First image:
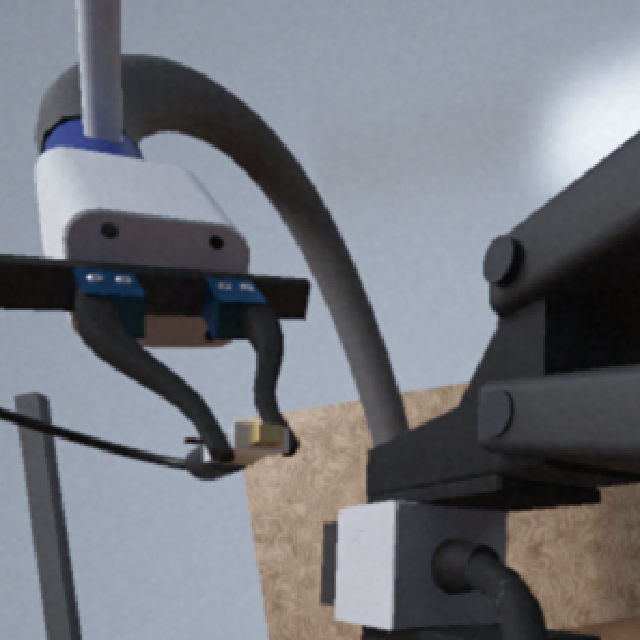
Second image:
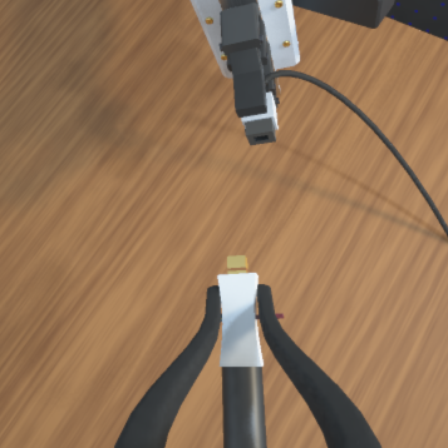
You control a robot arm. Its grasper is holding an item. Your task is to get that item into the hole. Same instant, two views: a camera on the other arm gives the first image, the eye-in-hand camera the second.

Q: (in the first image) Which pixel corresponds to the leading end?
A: (271, 433)
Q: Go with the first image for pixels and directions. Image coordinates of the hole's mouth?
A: (365, 564)
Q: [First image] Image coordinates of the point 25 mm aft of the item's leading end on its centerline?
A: (242, 446)
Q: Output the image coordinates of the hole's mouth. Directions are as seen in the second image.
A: (261, 138)
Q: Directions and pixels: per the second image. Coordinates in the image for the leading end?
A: (237, 256)
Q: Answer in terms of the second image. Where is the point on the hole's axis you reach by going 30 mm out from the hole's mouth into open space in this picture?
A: (265, 189)
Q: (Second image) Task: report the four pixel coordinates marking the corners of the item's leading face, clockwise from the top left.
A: (227, 256), (245, 254), (247, 257), (229, 258)
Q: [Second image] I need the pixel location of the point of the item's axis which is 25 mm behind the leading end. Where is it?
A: (239, 323)
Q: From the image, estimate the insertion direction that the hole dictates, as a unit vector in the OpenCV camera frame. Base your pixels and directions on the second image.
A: [-0.01, -0.90, 0.43]
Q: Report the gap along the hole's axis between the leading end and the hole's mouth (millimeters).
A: 72
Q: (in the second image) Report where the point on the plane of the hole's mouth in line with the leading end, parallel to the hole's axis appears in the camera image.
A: (231, 107)
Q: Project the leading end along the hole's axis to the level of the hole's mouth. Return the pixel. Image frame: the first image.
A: (415, 364)
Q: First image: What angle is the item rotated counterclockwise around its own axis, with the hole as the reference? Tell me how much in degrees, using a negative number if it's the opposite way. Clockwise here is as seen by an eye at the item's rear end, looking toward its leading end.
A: -2
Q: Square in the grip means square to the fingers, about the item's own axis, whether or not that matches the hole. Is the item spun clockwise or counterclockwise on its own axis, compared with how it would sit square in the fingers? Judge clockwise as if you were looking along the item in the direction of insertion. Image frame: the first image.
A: Counterclockwise
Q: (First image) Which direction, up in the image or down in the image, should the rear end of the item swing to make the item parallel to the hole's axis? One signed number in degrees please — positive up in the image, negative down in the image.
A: 0
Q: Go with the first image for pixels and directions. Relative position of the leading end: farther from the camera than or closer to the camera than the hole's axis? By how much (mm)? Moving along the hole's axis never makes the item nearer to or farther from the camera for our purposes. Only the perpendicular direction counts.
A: 19 mm farther
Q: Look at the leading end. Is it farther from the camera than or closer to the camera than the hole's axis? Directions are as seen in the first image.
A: Farther
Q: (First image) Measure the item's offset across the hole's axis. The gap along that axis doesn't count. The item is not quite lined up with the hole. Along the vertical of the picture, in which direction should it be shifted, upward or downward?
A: Downward
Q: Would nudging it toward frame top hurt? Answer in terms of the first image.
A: Yes
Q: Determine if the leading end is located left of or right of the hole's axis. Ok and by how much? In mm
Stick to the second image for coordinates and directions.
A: 14 mm left
